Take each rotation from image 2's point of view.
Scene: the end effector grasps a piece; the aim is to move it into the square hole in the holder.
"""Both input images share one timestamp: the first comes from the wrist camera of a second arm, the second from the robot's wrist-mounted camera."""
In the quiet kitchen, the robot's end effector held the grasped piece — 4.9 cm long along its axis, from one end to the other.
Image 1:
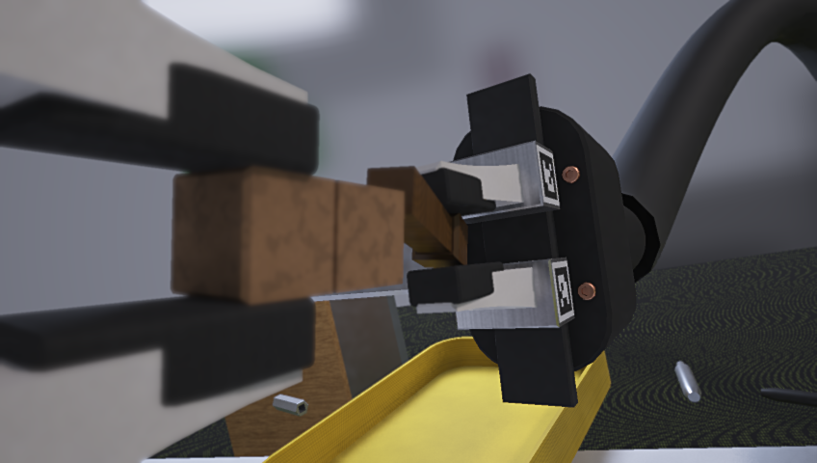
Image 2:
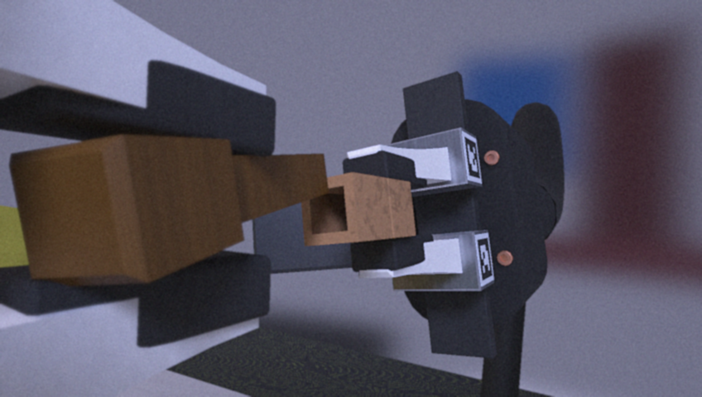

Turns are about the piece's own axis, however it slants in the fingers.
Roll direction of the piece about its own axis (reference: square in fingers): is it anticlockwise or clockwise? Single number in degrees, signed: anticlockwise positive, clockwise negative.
+7

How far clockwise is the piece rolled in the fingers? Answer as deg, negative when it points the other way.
-7
